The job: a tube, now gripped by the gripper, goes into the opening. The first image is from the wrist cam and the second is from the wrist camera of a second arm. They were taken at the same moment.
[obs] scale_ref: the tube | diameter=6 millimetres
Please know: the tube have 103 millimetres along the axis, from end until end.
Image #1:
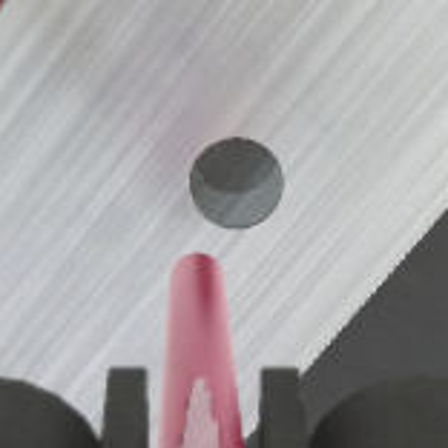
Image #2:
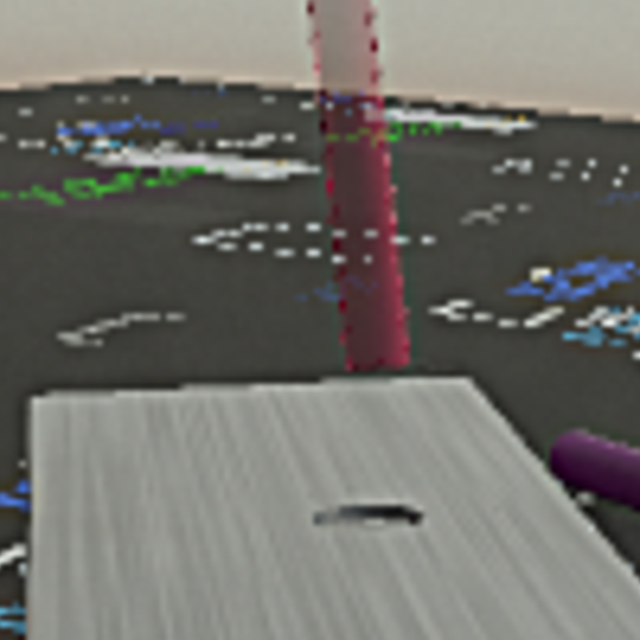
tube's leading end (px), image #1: (197, 280)
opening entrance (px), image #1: (236, 184)
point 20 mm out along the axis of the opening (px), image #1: (240, 232)
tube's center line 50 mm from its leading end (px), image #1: (199, 403)
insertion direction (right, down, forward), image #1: [0.00, -0.37, 0.93]
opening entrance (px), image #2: (368, 518)
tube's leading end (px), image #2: (378, 366)
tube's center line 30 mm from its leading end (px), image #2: (344, 47)
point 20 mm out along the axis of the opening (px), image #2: (363, 317)
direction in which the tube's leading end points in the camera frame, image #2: [0.11, 0.99, 0.13]
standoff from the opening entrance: 16.7 mm
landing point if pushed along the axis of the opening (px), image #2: (382, 537)
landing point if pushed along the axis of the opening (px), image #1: (197, 236)
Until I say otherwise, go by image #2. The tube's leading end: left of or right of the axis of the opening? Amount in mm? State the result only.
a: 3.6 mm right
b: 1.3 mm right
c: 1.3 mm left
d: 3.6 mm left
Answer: b
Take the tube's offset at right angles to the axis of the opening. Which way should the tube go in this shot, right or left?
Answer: It should go left.
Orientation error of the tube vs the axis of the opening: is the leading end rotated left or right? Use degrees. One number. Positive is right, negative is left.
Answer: +4.8
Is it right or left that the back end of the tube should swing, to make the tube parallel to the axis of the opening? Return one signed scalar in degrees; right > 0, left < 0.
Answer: +4.8
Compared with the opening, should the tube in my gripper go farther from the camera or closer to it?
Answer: It should go farther from the camera.
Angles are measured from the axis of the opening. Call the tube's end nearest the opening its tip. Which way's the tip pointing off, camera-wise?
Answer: Toward the camera.
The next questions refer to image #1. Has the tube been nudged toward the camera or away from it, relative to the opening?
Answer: Away from it
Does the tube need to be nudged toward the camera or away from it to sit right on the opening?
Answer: Toward it
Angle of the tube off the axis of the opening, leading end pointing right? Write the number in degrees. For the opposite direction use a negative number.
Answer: -0.7
